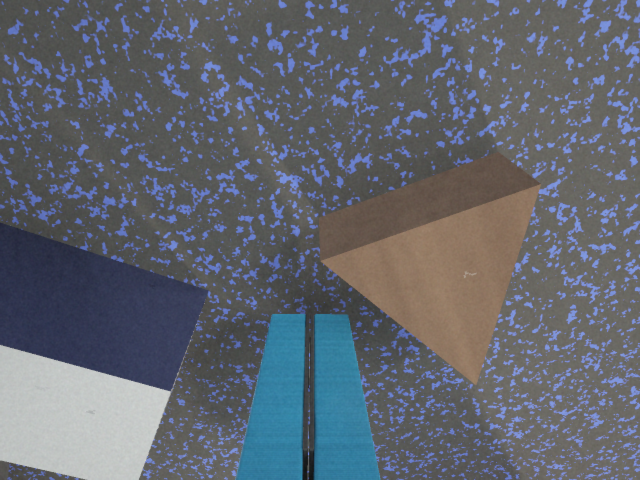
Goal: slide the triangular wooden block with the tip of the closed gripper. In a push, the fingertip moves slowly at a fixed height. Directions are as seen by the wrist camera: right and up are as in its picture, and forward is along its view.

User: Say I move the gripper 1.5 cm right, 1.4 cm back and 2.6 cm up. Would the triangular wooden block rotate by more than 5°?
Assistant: Yes

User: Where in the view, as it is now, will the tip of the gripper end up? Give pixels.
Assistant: (389, 230)

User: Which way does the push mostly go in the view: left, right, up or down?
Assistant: up

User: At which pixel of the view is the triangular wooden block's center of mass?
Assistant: (432, 260)
